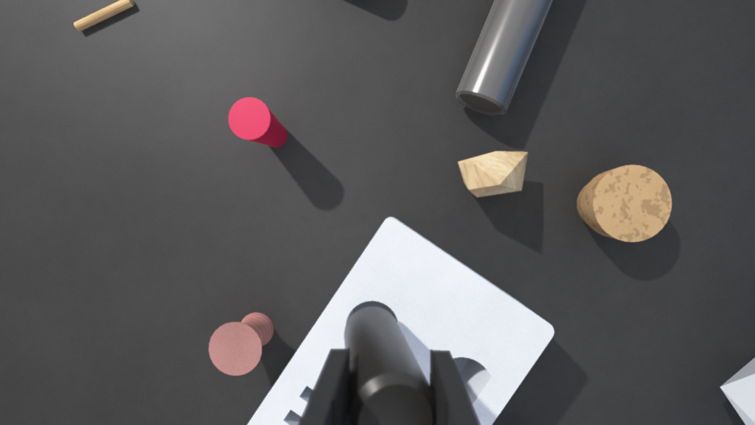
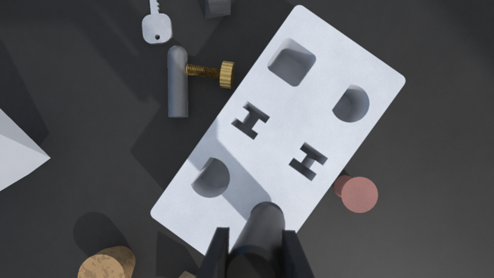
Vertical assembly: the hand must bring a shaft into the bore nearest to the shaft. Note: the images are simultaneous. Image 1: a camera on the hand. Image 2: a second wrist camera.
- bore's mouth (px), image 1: [372, 327]
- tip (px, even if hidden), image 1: [371, 332]
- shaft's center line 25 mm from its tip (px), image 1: [377, 356]
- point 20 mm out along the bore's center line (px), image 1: [369, 343]
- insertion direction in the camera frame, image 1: [0.03, -0.01, 1.00]
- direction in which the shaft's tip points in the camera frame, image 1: [-0.10, -0.02, 0.99]
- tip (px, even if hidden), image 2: [267, 222]
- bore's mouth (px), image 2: [266, 218]
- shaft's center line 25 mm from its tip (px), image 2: [262, 237]
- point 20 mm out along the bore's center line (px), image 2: [268, 230]
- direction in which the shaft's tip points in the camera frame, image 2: [0.17, 0.01, 0.99]
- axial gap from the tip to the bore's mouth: 7 mm
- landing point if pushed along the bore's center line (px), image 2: [266, 218]
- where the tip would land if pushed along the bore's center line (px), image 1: [372, 327]
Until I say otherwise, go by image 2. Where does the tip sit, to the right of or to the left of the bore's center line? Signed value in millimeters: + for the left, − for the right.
0
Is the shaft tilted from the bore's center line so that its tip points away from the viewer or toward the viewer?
away
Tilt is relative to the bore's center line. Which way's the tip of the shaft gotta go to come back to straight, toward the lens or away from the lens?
Toward
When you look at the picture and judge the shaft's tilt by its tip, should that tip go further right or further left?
The tip should go further left.
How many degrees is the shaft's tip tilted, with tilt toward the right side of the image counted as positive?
8°
